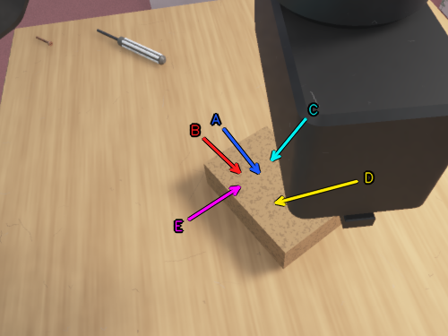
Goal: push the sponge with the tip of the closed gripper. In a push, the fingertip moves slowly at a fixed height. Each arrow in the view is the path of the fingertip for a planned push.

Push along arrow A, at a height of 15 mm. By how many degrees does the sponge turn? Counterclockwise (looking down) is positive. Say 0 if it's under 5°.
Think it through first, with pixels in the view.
The push goes from (224, 129) to (258, 172).
In the view, it goes mostly down.
The center of mass is at (274, 192).
The push's line passes through the center of mass.
Pushing down, through the center of mass, slides it with almost no turn.
Answer: 0
